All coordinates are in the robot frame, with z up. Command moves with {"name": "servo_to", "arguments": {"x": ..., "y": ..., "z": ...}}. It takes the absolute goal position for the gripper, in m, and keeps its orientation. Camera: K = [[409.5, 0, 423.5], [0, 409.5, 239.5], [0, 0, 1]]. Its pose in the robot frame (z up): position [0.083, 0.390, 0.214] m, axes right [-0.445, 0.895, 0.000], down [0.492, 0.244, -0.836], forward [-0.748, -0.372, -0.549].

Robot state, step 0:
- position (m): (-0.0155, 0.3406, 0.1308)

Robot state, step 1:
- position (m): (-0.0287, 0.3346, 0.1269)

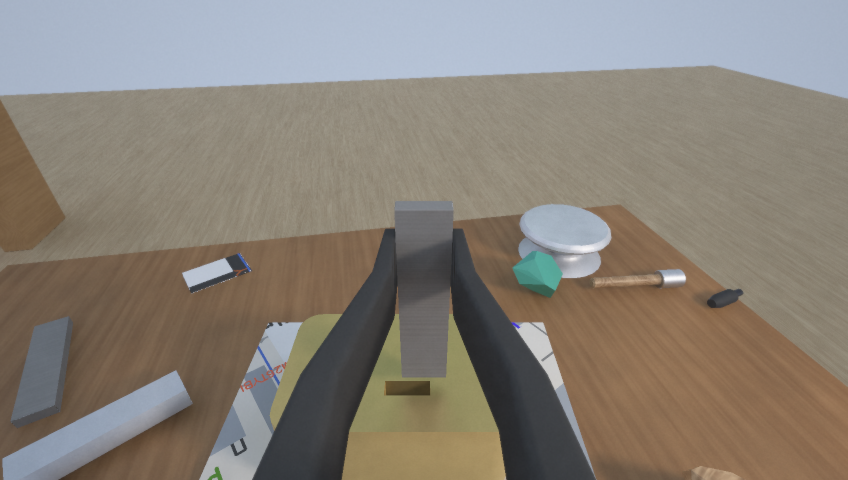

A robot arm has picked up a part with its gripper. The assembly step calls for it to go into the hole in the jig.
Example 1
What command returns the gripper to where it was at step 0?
{"name": "servo_to", "arguments": {"x": -0.0155, "y": 0.3406, "z": 0.1308}}
